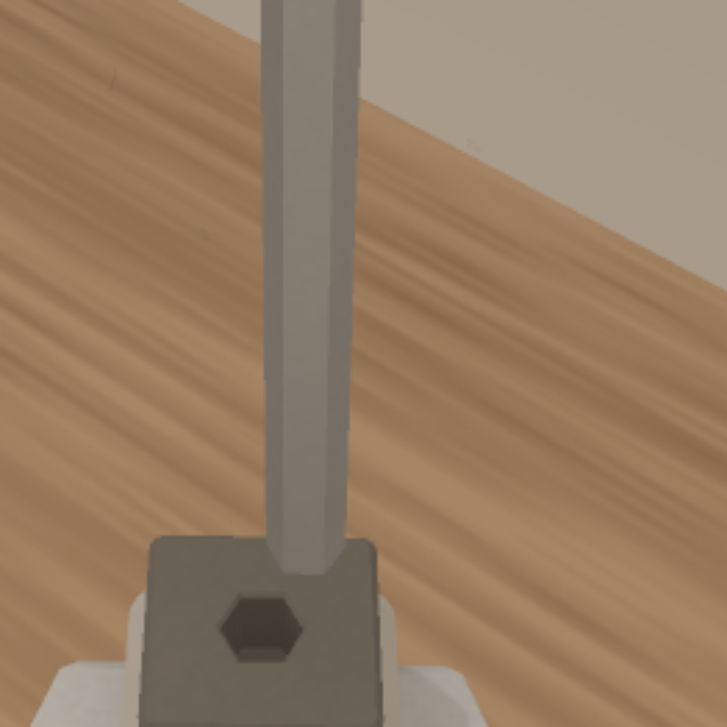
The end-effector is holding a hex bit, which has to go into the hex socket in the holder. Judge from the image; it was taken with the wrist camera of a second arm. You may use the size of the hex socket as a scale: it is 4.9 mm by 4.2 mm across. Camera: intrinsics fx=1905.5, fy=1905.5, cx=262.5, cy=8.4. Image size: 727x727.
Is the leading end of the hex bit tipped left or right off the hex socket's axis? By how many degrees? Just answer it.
1° right
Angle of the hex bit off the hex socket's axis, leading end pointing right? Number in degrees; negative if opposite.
1
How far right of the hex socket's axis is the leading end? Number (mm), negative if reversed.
2
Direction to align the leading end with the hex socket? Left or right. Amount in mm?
2 mm left
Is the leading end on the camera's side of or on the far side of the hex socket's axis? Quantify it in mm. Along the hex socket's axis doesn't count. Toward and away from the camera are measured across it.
1 mm to the far side
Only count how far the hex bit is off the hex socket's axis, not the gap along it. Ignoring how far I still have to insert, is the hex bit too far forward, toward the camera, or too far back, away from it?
It's too far back.
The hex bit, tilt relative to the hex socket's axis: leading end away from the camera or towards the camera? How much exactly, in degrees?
1° towards
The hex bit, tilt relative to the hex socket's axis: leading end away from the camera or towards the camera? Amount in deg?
1° towards
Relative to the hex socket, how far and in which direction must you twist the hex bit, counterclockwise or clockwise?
Twist it 4° counterclockwise.
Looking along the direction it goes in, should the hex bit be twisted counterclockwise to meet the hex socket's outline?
Yes.
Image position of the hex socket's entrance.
(262, 627)
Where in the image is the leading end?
(305, 547)
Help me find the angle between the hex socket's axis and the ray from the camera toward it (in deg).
33
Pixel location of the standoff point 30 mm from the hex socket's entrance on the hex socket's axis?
(266, 270)
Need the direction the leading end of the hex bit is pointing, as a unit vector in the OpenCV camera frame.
[0.01, 0.79, 0.61]
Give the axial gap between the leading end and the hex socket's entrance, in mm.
6
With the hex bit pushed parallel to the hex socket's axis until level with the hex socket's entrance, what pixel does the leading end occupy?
(303, 608)
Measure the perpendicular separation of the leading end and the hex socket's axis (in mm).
3
